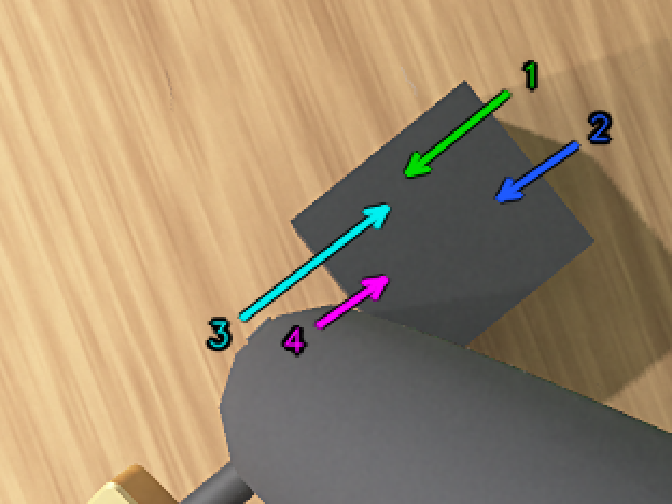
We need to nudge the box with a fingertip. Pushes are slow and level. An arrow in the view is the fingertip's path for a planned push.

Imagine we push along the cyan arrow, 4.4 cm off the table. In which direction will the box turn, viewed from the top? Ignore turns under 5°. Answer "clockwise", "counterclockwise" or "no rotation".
clockwise
